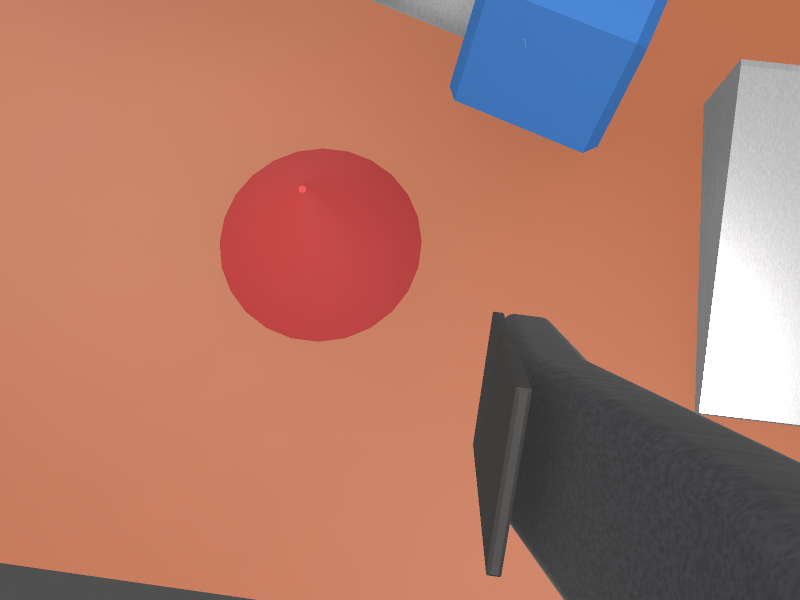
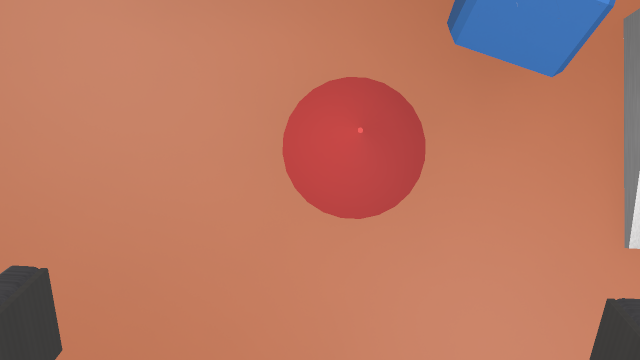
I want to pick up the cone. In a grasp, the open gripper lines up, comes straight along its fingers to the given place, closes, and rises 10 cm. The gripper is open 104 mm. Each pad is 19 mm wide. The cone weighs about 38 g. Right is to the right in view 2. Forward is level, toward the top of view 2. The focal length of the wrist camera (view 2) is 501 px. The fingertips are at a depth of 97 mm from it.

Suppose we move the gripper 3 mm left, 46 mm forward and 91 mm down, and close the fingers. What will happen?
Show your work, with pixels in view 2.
Open fingertips: [181, 143] and [453, 156]
Their height above the table: 22 mm
Way in: clear.
The fingers overlap it by 15 mm from their tips.
They meet a corner or a slope.
That's too steep for friction to hold.
Answer: It slips out of the fingers as they lift.

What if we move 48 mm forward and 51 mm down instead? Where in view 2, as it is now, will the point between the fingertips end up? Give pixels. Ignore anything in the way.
[324, 125]

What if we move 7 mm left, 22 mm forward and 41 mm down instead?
[300, 212]

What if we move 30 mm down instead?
[323, 298]
